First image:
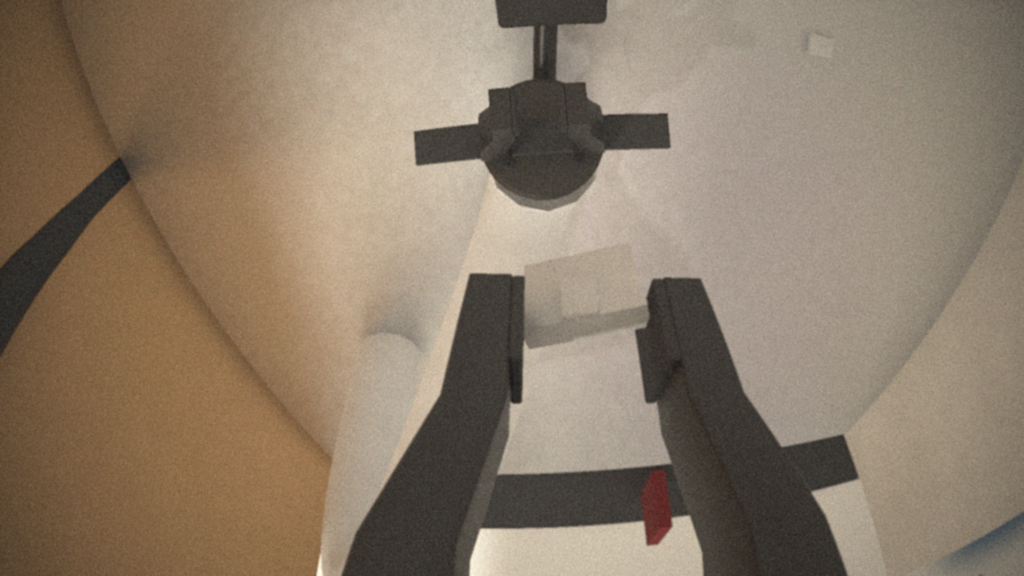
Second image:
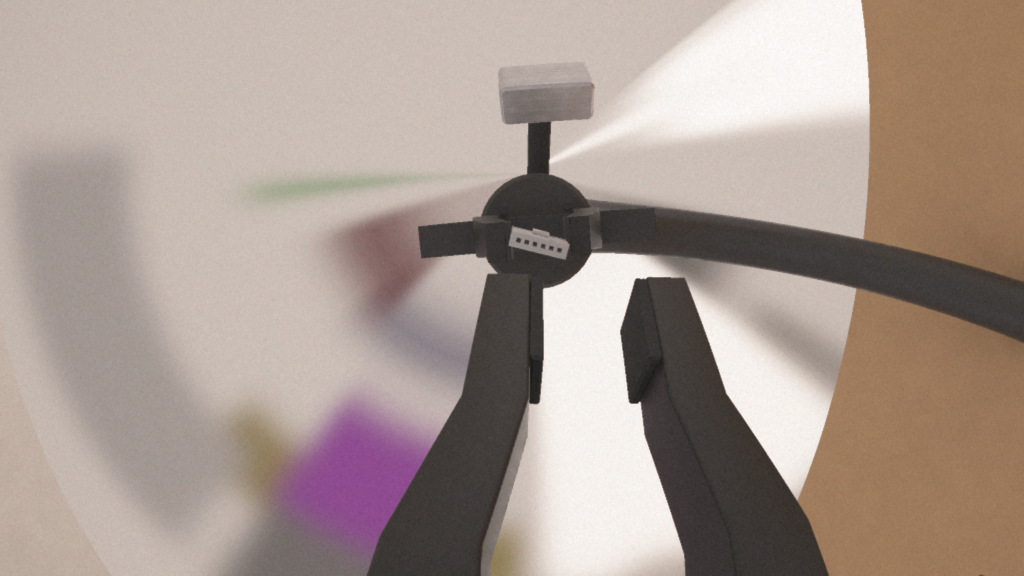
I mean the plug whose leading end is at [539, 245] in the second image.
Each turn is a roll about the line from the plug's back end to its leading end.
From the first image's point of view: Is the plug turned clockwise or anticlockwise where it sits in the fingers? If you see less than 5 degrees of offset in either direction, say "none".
anticlockwise
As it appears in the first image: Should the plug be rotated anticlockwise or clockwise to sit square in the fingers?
clockwise
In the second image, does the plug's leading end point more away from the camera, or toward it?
toward
